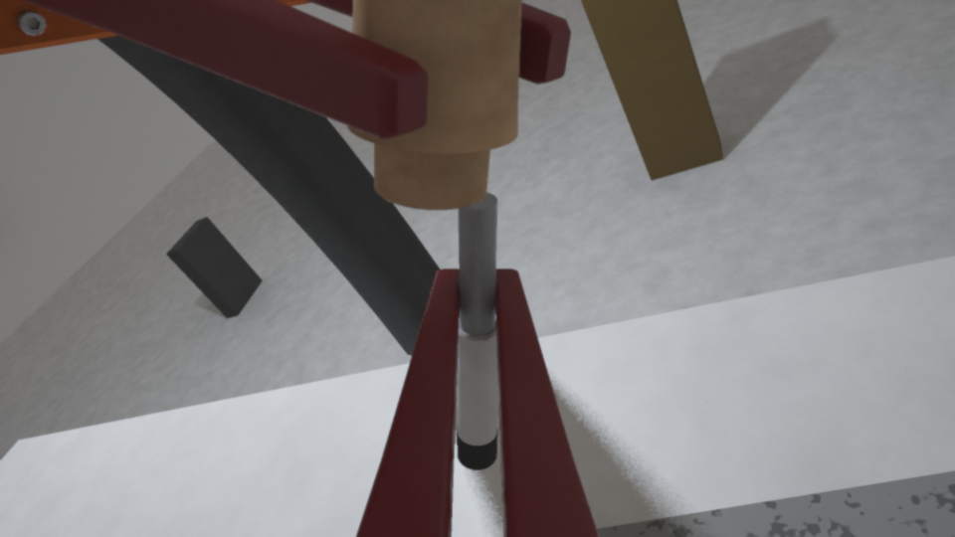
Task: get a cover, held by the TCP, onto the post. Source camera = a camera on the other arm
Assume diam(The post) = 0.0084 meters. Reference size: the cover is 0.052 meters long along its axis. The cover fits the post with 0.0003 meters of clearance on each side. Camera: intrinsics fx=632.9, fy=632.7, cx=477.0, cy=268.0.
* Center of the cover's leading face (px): (430, 189)
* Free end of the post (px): (477, 200)
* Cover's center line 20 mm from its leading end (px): (436, 38)
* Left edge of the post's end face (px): (457, 200)
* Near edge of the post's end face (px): (478, 209)
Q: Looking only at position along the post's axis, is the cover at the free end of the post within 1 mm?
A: No
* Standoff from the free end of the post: 21.6 mm
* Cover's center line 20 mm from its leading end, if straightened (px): (424, 40)
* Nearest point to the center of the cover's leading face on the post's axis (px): (478, 98)
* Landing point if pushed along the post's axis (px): (436, 312)
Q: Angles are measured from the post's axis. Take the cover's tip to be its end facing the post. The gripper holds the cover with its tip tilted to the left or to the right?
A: The tip is tilted to the left.
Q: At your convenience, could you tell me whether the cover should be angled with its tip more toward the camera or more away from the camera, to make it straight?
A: Away
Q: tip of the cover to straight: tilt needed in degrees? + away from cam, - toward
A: +5°
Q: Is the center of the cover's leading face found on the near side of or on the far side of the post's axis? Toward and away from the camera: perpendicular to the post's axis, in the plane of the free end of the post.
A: Near side
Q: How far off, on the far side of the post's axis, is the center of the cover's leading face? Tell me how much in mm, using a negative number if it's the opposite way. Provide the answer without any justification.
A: -39.0
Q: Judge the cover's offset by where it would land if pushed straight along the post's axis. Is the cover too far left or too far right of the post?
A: left
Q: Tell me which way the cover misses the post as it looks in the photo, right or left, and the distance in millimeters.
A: Left, 7.8 millimeters
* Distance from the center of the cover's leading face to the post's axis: 39.8 mm
